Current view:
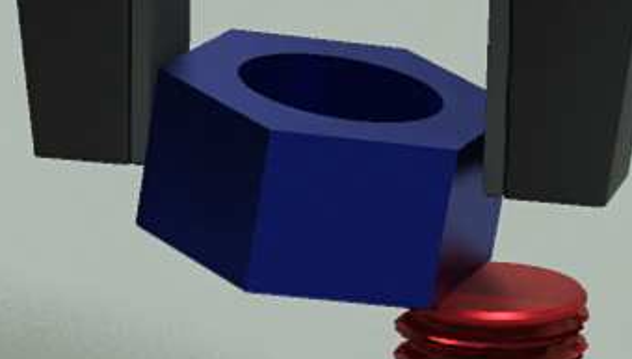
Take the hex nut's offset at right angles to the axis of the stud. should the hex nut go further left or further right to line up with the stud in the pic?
further right
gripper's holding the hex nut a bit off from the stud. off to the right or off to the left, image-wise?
to the left
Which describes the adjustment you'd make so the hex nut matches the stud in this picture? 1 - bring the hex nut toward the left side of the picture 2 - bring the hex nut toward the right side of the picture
2
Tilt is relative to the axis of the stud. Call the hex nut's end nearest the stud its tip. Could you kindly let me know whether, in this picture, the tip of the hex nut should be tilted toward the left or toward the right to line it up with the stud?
The tip should be tilted toward the right.
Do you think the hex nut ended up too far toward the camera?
No
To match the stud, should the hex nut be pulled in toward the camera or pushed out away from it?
Pulled in
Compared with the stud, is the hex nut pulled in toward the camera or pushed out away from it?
Pushed out
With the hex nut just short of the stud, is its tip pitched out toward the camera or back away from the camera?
Back away from the camera
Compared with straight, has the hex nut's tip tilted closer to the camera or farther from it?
Farther from the camera.
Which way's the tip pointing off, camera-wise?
Away from the camera.
